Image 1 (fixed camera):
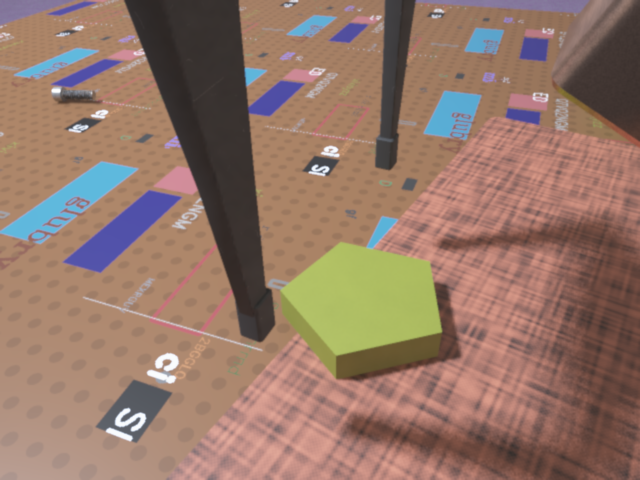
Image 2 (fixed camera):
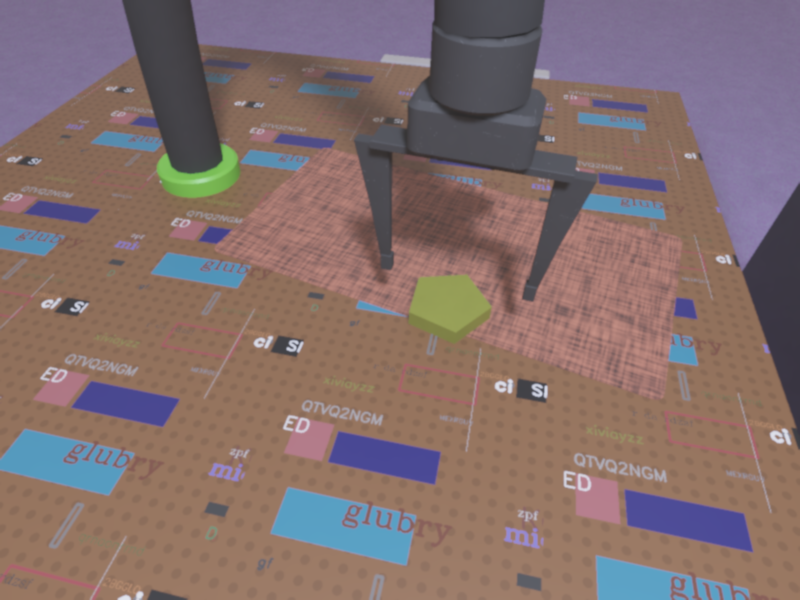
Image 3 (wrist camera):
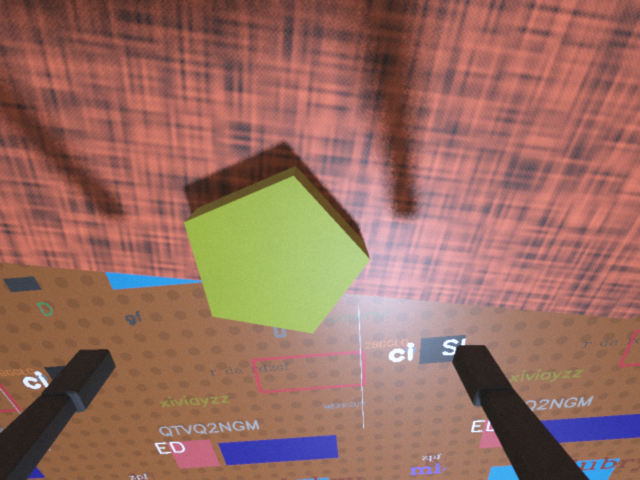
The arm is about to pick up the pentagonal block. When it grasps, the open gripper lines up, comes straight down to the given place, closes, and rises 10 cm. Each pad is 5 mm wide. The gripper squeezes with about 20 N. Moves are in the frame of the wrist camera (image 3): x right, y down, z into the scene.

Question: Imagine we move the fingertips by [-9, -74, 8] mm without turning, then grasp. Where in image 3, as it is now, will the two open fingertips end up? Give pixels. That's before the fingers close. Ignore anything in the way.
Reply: [103, 133] and [416, 132]

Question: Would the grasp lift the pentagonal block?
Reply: No
